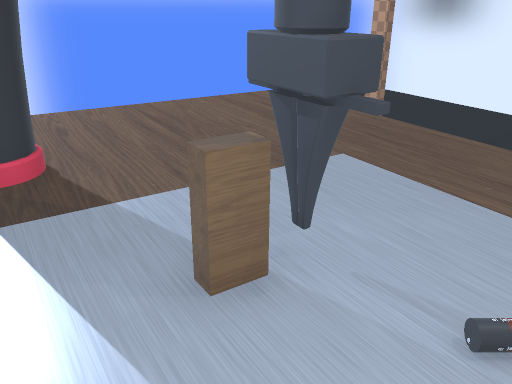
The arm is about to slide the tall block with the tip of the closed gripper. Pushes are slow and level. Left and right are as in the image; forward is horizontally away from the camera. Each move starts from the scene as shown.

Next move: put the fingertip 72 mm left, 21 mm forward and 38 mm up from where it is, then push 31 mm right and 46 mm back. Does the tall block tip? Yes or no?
Yes

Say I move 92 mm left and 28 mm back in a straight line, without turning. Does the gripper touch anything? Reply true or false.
true

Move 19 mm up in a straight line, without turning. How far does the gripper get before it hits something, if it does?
All the way

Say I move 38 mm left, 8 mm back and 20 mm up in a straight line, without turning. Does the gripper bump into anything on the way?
Yes.
